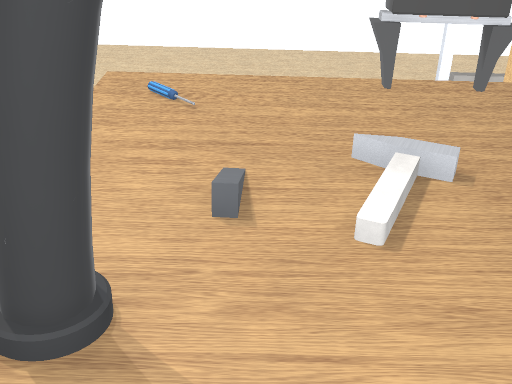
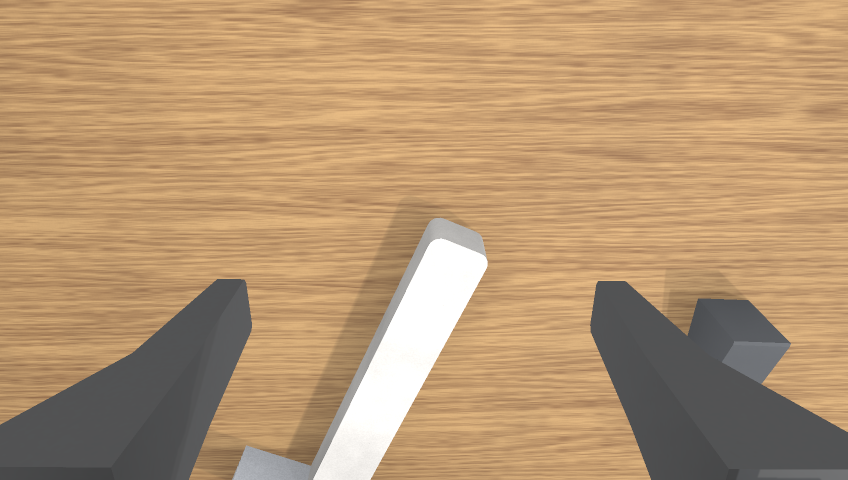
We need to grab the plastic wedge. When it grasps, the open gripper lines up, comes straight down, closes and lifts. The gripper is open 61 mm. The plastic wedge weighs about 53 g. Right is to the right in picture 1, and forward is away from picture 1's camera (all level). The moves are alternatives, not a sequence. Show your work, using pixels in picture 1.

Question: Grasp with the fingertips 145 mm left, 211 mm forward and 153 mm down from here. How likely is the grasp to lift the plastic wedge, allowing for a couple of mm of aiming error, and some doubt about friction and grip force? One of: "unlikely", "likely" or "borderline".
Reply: Open fingertips: (209, 160) and (261, 161)
Their height above the table: 11 mm
Way in: clear.
Between the pads: nothing. They close 7 mm short of it.
Answer: unlikely

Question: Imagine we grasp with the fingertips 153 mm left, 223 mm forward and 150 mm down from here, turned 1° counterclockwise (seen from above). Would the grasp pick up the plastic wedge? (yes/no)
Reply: Open fingertips: (202, 153) and (255, 155)
Their height above the table: 14 mm
Way in: clear.
Between the pads: nothing. They close 43 mm to the side of it.
Answer: no

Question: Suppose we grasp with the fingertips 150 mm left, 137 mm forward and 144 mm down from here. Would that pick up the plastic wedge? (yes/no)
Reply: Open fingertips: (198, 181) and (257, 183)
Their height above the table: 19 mm
Way in: clear.
The fingers overlap it by 8 mm from their tips.
Width at the pads: 25 mm
Once gripped, the pads press on it head-on.
Weight: about 53 g
Center of mass: (228, 187), 0 mm horizontally from the middle of where it's gripped
The pads can hold that.
Answer: yes

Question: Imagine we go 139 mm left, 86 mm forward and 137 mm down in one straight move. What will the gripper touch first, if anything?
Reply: Path of the gripper's tip: (432, 88) to (237, 199)
Height above the table: 164 mm to 27 mm
Nothing is in the way.
Answer: Nothing

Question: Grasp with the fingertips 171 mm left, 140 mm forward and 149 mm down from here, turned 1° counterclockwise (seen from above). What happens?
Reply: Open fingertips: (178, 183) and (237, 185)
Their height above the table: 15 mm
Way in: a finger hits the plastic wedge at (237, 177).
Answer: A finger hits the plastic wedge on the way in.

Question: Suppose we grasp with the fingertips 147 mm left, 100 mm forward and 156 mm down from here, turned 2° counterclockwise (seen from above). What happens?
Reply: Open fingertips: (198, 208) and (260, 209)
Their height above the table: 8 mm
Way in: clear.
The fingers overlap it by 29 mm from their tips.
Width at the pads: 25 mm
Once gripped, the pads press on it head-on.
Weight: about 53 g
Center of mass: (228, 187), 39 mm horizontally from the middle of where it's gripped
The pads can hold that.
Answer: It's held firmly, and lifts cleanly.
